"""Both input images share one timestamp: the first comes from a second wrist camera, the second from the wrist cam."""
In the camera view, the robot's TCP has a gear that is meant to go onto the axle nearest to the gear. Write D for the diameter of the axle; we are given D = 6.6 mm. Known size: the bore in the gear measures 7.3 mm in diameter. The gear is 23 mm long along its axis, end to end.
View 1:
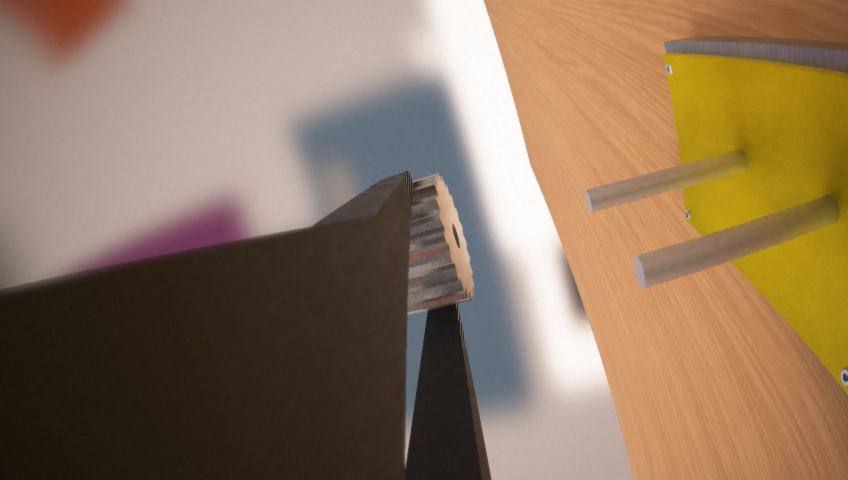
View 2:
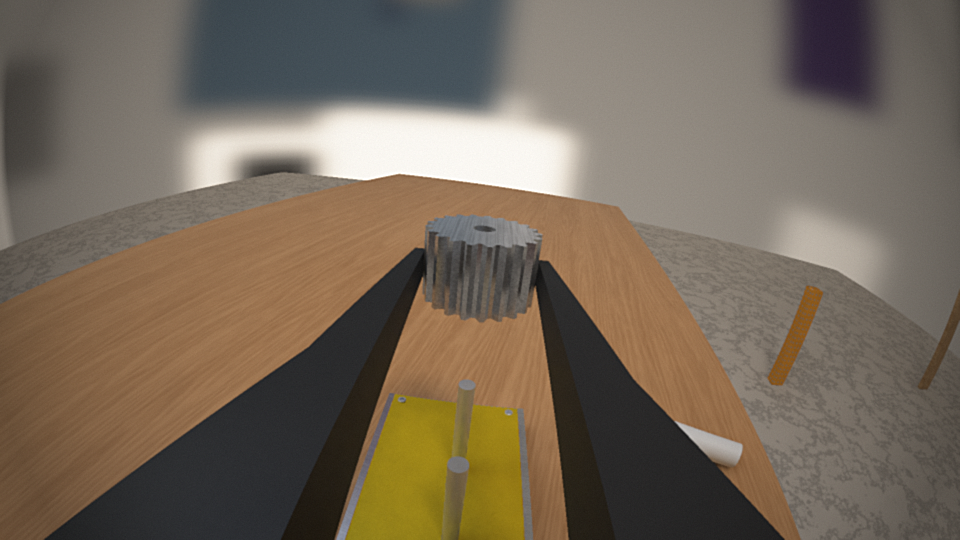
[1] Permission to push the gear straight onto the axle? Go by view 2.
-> Yes. It's lined up and straight, so slide it straight on.
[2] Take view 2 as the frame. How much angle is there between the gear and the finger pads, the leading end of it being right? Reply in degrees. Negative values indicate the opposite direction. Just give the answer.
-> -0.3
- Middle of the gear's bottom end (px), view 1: [456, 235]
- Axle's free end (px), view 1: [588, 201]
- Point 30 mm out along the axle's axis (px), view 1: [486, 228]
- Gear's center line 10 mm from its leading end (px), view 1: [423, 245]
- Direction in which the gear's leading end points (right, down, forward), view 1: [0.94, -0.26, -0.22]
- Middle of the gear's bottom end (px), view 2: [477, 294]
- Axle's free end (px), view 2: [467, 384]
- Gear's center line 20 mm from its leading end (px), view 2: [483, 238]
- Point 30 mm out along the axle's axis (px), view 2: [474, 318]
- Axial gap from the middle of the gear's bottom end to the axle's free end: 3.89 cm
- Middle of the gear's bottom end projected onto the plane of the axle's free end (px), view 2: [467, 384]
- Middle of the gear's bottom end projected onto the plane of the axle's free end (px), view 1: [588, 201]
